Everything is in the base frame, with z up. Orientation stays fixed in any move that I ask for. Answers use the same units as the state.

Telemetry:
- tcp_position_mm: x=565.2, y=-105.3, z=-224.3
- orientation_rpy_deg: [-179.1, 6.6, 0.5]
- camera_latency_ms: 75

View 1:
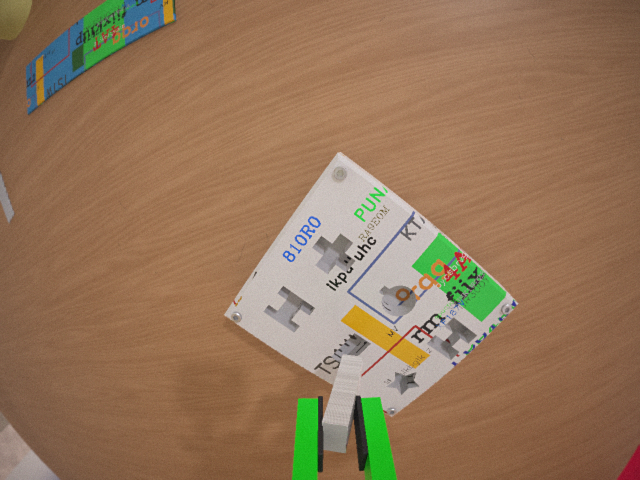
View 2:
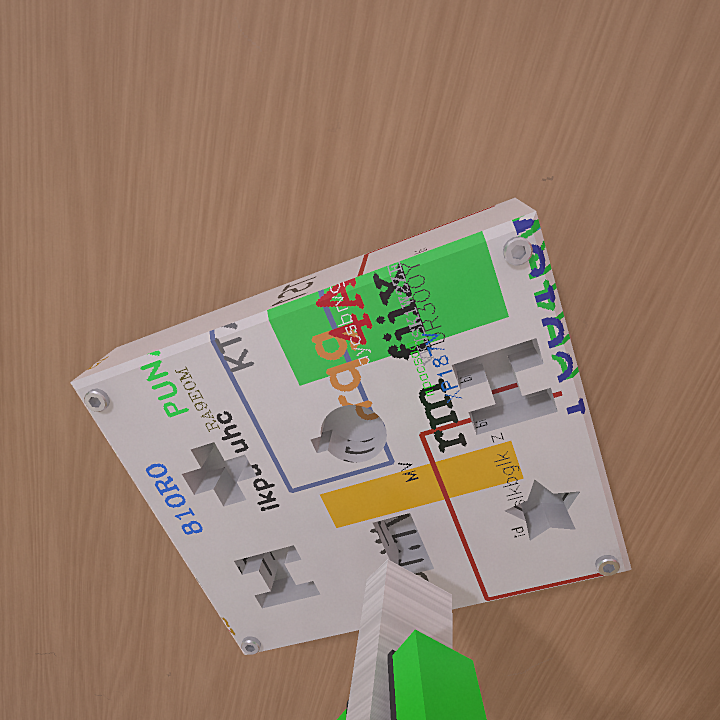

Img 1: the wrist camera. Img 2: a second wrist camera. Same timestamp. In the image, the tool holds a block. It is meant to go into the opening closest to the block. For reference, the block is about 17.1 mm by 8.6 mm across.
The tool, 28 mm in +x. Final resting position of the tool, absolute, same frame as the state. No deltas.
x=593.2, y=-105.3, z=-224.3
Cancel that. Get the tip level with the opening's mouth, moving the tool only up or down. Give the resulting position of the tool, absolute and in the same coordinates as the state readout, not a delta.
x=565.2, y=-105.3, z=-237.7
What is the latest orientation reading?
[-179.1, 6.6, 0.5]
